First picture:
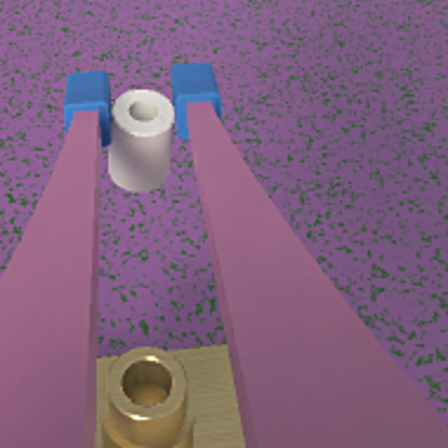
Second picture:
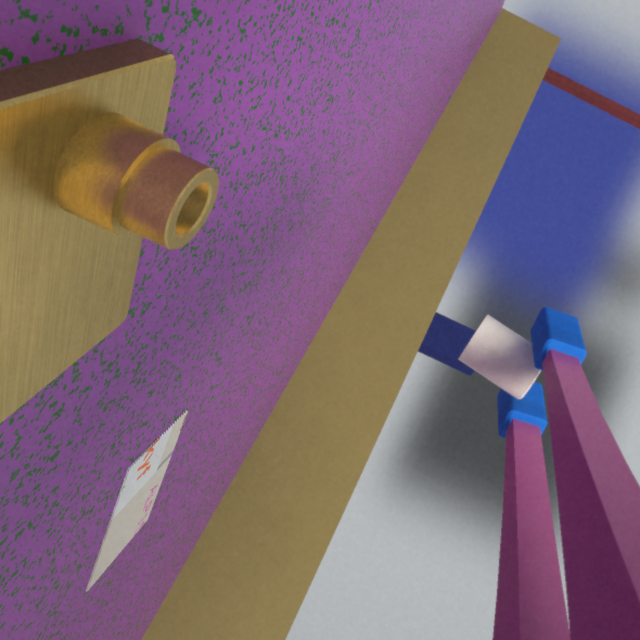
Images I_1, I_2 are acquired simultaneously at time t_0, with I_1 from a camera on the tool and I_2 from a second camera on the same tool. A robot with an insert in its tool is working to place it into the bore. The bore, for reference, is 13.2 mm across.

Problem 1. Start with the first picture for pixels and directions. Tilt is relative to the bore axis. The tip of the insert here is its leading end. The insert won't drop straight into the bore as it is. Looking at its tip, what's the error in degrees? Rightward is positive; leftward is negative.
-4°
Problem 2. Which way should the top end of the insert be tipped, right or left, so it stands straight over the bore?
It should be tipped left.
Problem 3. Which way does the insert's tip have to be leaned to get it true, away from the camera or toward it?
Toward
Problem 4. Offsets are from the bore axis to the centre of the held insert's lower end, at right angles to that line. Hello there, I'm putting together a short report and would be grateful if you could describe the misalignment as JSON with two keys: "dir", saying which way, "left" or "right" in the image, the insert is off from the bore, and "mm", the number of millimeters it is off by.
{"dir": "left", "mm": 1.1}
